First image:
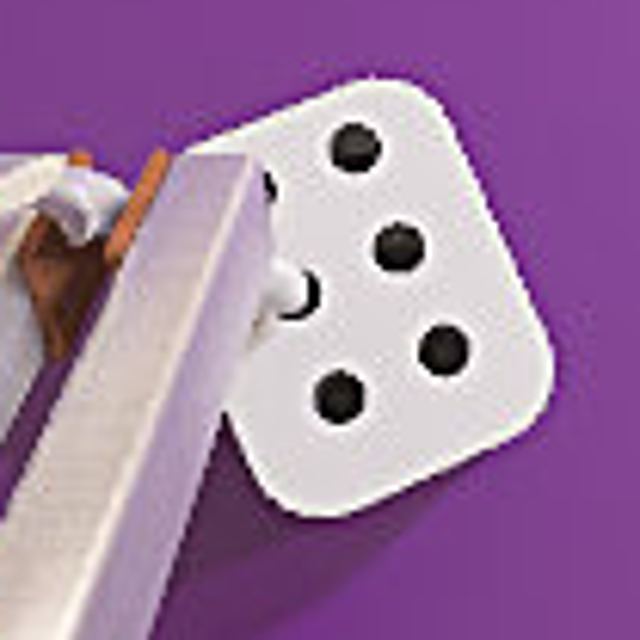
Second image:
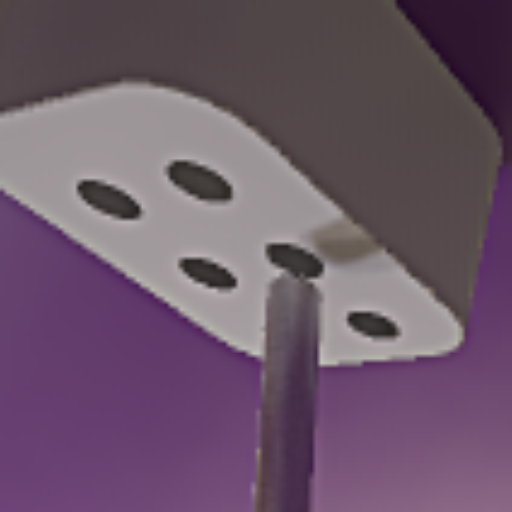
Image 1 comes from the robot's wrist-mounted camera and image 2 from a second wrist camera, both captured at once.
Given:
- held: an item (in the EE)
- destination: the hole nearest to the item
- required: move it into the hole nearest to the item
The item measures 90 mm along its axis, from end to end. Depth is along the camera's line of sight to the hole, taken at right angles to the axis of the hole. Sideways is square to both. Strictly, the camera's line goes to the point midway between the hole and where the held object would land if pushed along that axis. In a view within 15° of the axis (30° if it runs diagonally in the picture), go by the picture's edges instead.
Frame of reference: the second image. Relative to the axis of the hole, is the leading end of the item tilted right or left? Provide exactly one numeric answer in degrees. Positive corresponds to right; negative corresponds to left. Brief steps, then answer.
Leading end at (295, 287)
20 mm back along its center line: (287, 427)
If it were straight, that would be at (264, 426)
The difference has a component of 22.6 px right
At about 8.13 px/mm, that's 22.6 / 8.13 = 2.8 mm
Its rear end leans asin(2.8 / 20) = 8° that way, so its leading end points left
=> -8

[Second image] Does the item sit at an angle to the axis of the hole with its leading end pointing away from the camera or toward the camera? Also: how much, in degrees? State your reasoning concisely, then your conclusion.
If it were straight, the item would be seen about 64° from end-on
It's seen about 60° from end-on
Its rear end leans 64 - 60 = 4° toward the camera, so its leading end points away from the camera
=> Away, 4 degrees

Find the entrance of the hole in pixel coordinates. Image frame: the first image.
(294, 294)

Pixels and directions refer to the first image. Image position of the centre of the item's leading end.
(285, 291)

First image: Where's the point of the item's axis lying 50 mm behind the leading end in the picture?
(175, 246)

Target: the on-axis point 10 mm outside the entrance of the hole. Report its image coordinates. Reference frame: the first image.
(288, 286)

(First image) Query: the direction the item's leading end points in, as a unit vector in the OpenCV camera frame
[0.00, 0.16, 0.99]

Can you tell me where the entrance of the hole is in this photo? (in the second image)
(294, 260)

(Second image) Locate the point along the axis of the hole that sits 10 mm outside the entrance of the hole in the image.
(279, 328)

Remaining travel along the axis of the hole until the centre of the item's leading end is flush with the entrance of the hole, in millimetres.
3.8 mm

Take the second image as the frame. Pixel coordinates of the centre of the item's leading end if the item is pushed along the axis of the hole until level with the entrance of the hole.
(301, 261)

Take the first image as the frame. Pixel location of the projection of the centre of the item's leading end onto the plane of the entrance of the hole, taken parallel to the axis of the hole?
(287, 294)

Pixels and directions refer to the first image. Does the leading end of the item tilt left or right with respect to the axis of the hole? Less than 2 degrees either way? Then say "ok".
Right

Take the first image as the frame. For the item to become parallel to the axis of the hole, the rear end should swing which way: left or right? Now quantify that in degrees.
Right, 9 degrees
